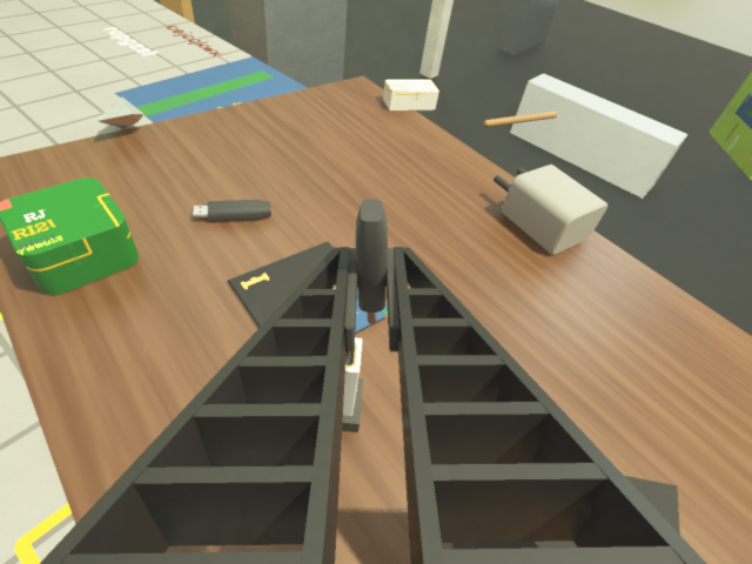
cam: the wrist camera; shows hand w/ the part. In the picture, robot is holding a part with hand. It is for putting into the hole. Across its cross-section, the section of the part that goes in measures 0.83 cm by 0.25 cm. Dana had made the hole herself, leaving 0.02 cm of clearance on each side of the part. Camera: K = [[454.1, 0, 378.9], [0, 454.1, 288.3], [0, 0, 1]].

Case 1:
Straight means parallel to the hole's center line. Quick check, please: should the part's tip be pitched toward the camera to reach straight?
Yes

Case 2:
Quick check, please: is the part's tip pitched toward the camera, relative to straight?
No

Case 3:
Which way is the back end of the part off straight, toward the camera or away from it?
Toward the camera, by 5°.

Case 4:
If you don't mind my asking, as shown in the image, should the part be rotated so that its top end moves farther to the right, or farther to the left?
Its top end should move 6° farther to the right.

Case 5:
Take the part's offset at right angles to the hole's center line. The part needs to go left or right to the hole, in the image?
Left

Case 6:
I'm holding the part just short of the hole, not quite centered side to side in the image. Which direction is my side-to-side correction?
Leftward.

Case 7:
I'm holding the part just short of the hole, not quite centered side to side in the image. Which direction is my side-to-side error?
Rightward.
